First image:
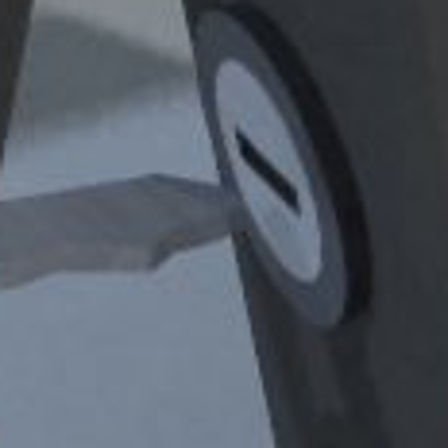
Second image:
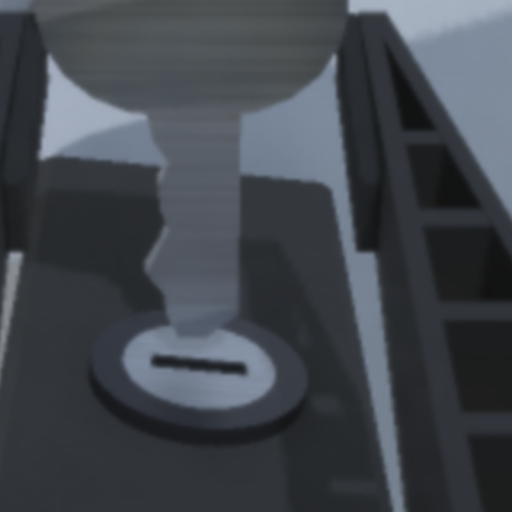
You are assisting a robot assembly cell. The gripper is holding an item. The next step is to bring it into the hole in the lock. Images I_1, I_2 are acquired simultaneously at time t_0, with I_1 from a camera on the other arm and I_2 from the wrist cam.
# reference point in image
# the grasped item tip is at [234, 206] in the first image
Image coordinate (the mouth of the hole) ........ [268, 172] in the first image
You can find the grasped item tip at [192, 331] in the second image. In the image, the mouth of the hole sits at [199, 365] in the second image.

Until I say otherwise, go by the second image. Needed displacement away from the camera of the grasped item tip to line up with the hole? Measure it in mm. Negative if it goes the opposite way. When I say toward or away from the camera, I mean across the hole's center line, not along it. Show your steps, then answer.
The second image: tip at [192, 331], hole at [199, 365]
The first image: tip at [234, 206], hole at [268, 172]
Let g be the gap along the axis, d the offset away from the second image's camera, and s the offset to the right in the second image
s ≈ -1.1 mm
In the second image it looks 3.0 mm out along the axis: 0.86 g + 0.51 d = 3.0
In the first image it looks 1.3 mm across the axis (down is positive): 0.8 d - 0.6 s = 1.3
Solving: g = 3.0 mm, d = 0.8 mm
=> -0.8
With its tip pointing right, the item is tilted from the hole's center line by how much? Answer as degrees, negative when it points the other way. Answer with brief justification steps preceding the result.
Tip at [192, 331]
30 mm back along its center line: [192, 79]
If it were straight, that would be at [227, 42]
The difference has a component of 29.9 px left
At about 10.94 px/mm, that's 29.9 / 10.94 = 2.7 mm
Its rear end leans asin(2.7 / 30) = 5° that way, so its tip points right
=> 5
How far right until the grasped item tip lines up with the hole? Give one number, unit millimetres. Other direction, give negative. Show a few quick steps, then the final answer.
Tip at [192, 331], hole at [199, 365]
Gap along the axis ≈ 3.0 mm
Pushed straight in, it lands at [188, 359]
Its miss has a component of 11.3 px left
Scale that way ≈ 10.27 px/mm
Offset = 11.3 / 10.27 = 1.1 mm
=> 1.1
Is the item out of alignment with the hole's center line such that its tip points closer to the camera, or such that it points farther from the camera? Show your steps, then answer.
If it were straight, the item would be seen about 60° from end-on
It's seen about 46° from end-on
Its rear end leans 60 - 46 = 14° closer to the camera, so its tip points farther from the camera
=> farther
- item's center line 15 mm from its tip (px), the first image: [13, 248]
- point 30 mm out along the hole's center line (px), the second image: [235, 77]
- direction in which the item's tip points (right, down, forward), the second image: [0.00, 0.89, 0.46]
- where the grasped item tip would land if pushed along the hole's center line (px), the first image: [277, 191]
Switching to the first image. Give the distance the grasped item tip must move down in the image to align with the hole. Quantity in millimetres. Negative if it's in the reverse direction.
-1.3
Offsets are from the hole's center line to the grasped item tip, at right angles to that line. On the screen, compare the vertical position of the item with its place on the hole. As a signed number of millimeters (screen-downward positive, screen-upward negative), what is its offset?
+1.3 mm
